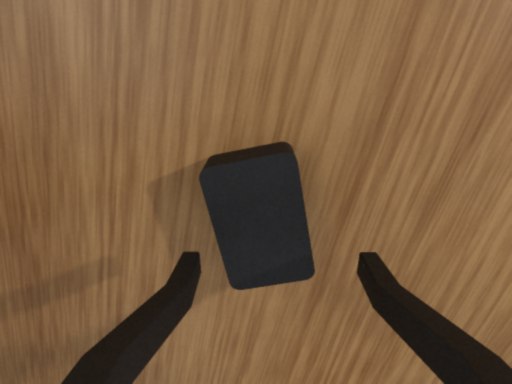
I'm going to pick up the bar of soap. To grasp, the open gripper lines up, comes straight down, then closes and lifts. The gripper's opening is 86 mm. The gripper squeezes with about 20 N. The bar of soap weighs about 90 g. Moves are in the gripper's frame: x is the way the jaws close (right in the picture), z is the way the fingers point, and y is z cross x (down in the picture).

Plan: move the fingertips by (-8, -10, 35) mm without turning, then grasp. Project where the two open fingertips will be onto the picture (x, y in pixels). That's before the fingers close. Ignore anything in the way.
(196, 216) and (330, 216)

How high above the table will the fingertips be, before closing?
6 mm

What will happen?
It's held firmly, and lifts cleanly.

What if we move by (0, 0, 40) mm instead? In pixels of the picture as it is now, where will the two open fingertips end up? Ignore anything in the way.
(211, 227) and (340, 227)

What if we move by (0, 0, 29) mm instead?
(208, 235) and (344, 235)
